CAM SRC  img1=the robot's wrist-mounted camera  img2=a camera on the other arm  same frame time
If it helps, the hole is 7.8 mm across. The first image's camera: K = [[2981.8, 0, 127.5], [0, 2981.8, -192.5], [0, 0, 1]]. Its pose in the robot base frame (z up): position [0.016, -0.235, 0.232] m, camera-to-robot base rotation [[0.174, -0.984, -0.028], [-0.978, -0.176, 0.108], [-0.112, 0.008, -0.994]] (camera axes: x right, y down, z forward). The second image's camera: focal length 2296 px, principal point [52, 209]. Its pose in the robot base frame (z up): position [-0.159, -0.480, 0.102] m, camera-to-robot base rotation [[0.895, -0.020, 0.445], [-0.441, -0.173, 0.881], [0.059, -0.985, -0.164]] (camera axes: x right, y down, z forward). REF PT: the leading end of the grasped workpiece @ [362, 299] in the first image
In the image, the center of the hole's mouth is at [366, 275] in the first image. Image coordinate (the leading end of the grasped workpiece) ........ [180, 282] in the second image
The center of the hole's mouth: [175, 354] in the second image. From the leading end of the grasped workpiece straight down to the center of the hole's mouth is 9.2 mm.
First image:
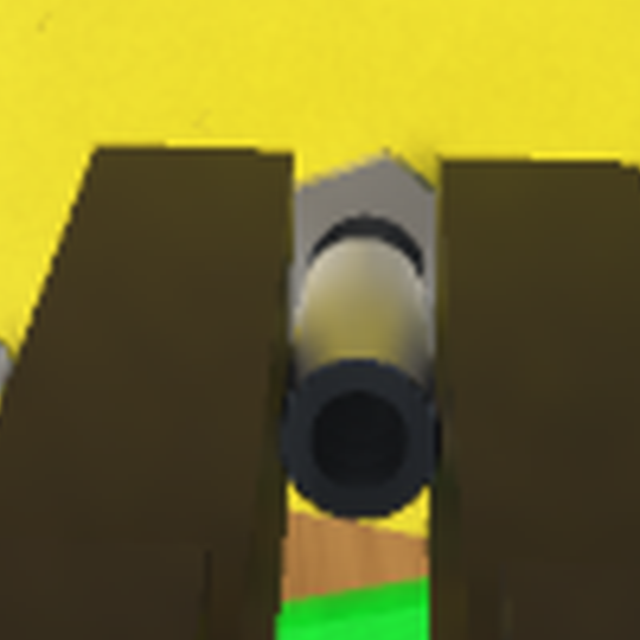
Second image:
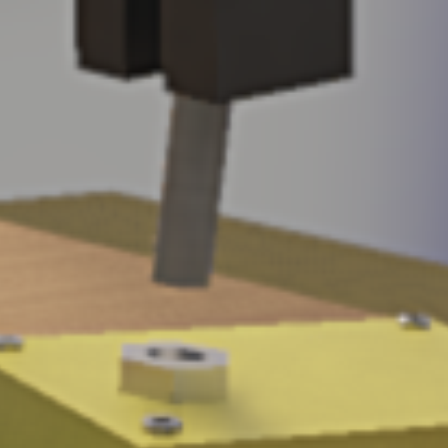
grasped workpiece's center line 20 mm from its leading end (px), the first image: [361, 347]
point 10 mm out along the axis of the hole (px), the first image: [361, 301]
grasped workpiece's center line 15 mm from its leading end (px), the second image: [194, 165]
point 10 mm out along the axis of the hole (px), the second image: [180, 276]
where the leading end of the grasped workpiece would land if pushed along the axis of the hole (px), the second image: [175, 354]
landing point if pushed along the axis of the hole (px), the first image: [367, 275]
